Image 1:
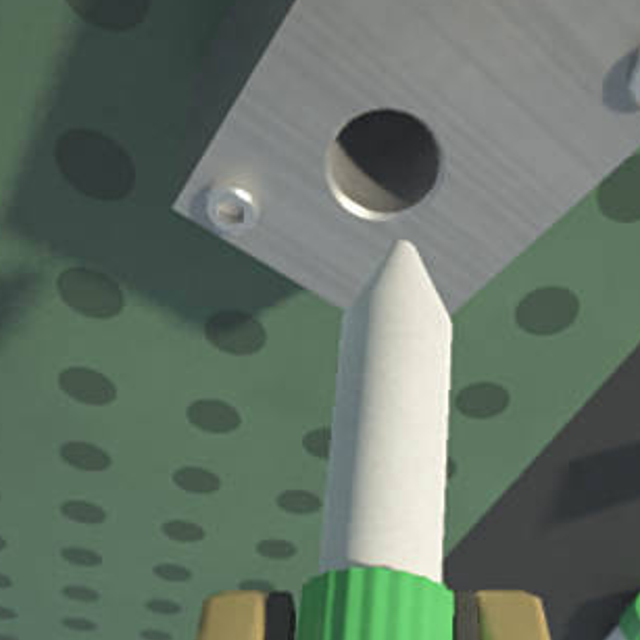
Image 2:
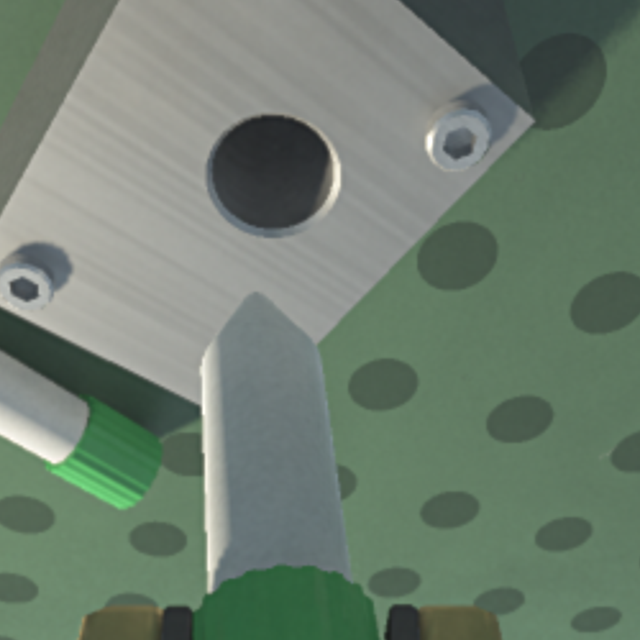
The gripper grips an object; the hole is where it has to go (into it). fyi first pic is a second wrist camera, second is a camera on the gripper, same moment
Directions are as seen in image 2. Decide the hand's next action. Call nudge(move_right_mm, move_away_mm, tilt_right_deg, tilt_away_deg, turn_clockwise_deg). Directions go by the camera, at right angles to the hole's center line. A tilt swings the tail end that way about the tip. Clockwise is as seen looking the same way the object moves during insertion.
nudge(2.1, -2.6, -2, 5, 0)
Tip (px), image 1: (401, 250)
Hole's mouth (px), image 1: (384, 168)
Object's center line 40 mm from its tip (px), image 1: (378, 597)
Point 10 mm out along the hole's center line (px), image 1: (383, 228)
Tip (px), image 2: (256, 304)
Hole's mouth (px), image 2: (273, 178)
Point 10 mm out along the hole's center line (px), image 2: (275, 240)
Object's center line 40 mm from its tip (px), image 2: (284, 624)
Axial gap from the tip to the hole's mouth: 16.3 mm
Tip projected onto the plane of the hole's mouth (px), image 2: (254, 201)
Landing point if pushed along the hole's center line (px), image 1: (403, 148)
